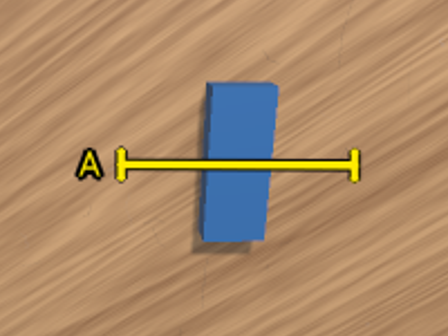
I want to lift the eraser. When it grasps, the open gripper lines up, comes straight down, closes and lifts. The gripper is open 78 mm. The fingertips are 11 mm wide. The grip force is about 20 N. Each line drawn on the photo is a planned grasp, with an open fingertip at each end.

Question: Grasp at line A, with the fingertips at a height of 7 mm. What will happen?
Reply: It's held firmly, and lifts cleanly.
